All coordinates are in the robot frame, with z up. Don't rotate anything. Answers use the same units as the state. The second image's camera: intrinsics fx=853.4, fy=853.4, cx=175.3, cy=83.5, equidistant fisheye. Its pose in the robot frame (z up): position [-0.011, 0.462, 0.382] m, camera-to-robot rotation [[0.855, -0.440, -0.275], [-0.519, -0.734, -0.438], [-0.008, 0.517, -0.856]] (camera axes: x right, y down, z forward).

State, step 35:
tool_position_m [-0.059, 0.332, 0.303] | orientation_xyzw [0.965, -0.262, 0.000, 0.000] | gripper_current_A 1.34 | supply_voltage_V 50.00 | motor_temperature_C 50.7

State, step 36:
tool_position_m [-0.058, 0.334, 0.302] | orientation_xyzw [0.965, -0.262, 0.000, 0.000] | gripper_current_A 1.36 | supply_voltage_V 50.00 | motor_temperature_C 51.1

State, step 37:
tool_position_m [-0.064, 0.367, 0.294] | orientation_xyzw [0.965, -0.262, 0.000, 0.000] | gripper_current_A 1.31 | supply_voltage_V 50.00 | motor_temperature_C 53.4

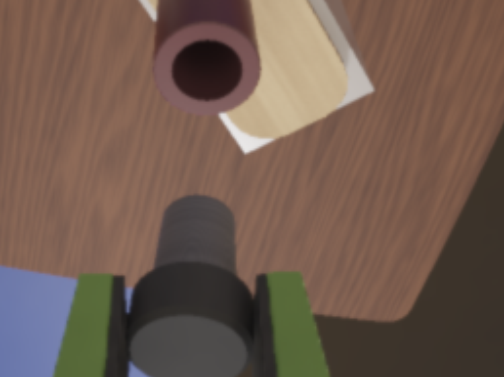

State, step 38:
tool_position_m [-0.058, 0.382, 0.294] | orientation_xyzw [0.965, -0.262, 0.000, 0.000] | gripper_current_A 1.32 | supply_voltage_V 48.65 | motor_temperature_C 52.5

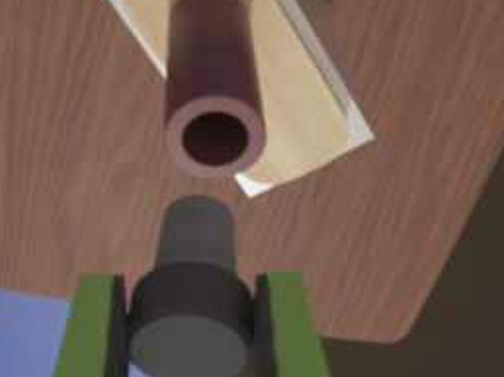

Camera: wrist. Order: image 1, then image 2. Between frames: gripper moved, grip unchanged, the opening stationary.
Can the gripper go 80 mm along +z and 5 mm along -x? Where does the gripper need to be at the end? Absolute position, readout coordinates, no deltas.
[-0.063, 0.382, 0.374]
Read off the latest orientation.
[0.965, -0.262, 0.000, 0.000]
